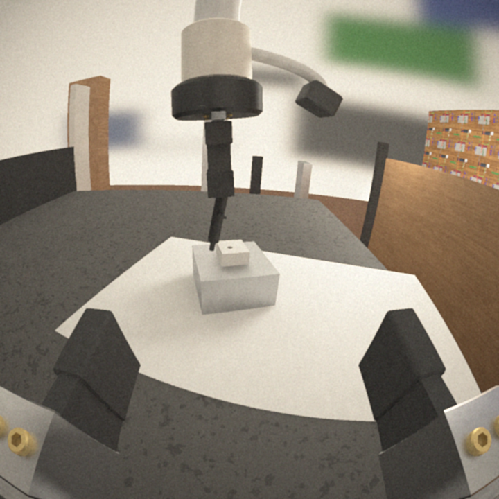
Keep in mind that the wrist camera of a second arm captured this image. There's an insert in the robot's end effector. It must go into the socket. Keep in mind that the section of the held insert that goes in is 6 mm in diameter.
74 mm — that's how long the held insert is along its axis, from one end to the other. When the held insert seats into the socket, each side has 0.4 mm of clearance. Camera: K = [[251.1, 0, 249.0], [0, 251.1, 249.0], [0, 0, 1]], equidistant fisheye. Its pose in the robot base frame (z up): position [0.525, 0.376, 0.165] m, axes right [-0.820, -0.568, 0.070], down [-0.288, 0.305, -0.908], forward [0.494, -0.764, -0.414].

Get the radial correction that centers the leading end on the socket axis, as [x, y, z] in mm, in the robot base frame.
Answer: [-7.4, -22.8, 0.0]
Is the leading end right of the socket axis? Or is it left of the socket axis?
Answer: left
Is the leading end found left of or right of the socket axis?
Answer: left
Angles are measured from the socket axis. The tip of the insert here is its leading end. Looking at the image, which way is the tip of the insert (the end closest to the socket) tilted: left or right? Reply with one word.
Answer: left
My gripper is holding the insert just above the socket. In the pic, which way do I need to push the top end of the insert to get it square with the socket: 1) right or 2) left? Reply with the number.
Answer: 2
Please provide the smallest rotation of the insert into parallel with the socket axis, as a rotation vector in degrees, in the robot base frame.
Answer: [-1, 11, 0]
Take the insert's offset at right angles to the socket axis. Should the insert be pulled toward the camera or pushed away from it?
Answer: pushed
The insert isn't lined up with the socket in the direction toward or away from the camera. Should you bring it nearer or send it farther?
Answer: Farther
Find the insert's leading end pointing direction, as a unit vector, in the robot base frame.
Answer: [0.19, 0.02, -0.98]
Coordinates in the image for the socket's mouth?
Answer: (230, 247)
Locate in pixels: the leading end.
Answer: (211, 249)
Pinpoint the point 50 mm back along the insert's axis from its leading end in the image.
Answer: (219, 207)
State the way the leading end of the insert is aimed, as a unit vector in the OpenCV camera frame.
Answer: [-0.23, 0.84, 0.48]
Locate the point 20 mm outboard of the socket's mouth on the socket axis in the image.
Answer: (230, 230)
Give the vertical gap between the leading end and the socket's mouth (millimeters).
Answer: 2.4 mm
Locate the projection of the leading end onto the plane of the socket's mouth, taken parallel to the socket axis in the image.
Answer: (211, 251)
